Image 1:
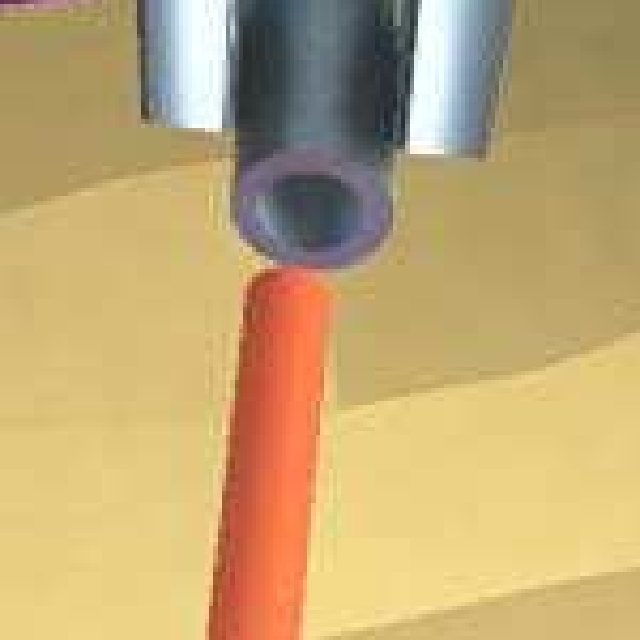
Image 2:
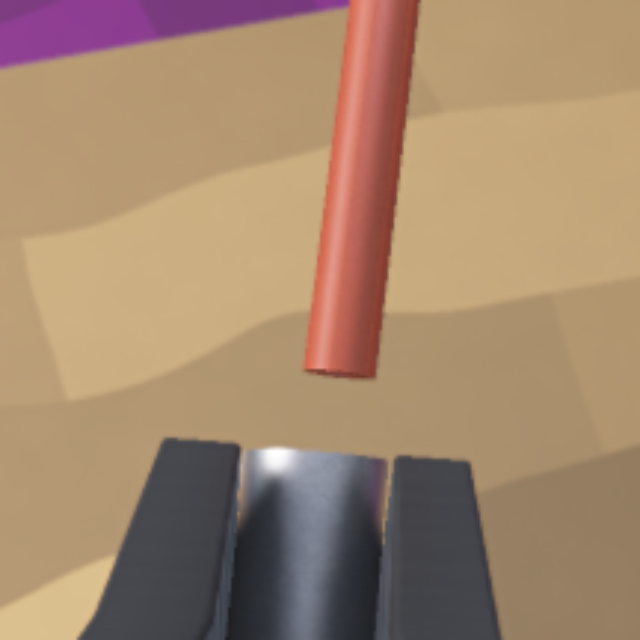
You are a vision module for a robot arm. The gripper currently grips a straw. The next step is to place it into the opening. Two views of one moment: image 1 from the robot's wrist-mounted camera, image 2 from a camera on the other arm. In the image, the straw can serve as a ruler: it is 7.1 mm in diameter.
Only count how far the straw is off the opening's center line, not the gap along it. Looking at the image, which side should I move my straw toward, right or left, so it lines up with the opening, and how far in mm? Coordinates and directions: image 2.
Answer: Left, 1.5 mm
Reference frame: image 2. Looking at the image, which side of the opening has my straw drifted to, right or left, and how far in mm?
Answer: Right, 1.5 mm
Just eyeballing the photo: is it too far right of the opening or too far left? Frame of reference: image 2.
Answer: It's too far right.
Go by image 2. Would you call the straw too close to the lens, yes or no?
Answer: No
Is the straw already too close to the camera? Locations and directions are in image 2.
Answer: No
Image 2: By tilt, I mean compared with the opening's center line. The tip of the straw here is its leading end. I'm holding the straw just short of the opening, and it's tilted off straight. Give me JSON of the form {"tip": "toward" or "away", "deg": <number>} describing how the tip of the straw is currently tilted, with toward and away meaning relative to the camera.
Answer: {"tip": "away", "deg": 2}
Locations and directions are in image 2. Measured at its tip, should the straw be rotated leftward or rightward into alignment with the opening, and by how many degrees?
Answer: Rightward, 2°
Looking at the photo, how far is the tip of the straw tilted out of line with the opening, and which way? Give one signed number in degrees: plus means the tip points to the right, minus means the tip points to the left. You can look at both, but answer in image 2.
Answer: -2°
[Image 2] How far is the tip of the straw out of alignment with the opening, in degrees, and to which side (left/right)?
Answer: 2 degrees, left
